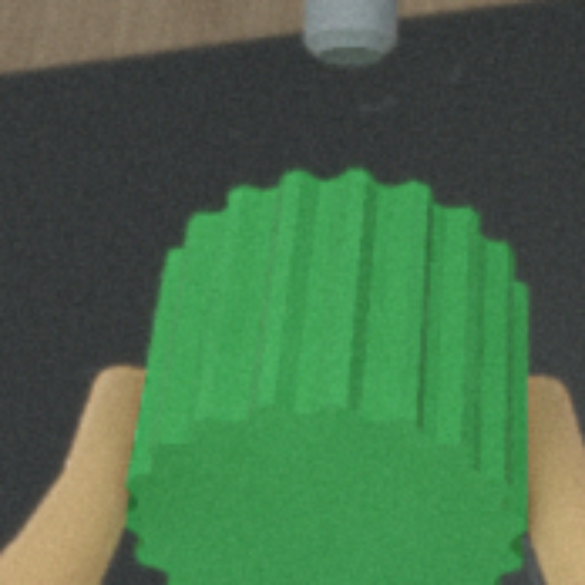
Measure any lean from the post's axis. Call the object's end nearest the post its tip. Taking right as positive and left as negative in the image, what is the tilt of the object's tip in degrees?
3°
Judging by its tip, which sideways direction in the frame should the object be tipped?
Left
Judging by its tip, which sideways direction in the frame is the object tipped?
Right
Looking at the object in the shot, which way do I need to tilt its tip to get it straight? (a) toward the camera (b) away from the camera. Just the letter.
a
